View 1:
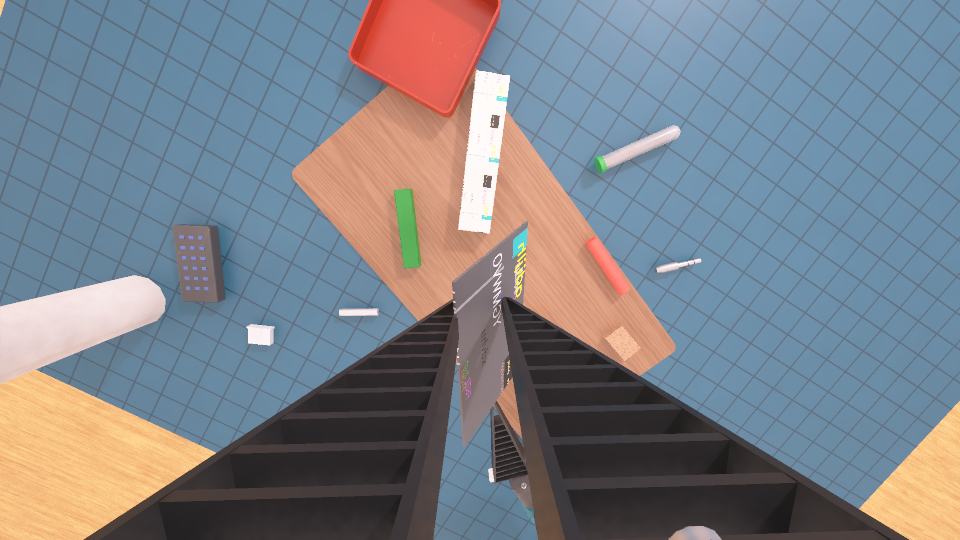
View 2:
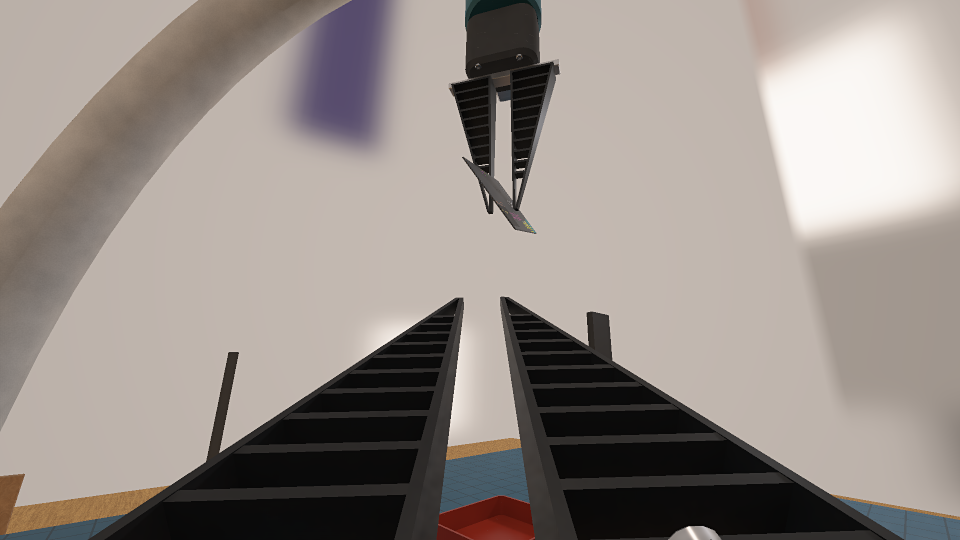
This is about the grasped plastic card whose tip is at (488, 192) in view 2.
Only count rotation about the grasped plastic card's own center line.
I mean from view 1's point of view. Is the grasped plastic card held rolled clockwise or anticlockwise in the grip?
Clockwise
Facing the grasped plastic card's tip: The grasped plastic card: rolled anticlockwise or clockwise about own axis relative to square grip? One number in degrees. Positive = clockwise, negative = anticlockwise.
-32
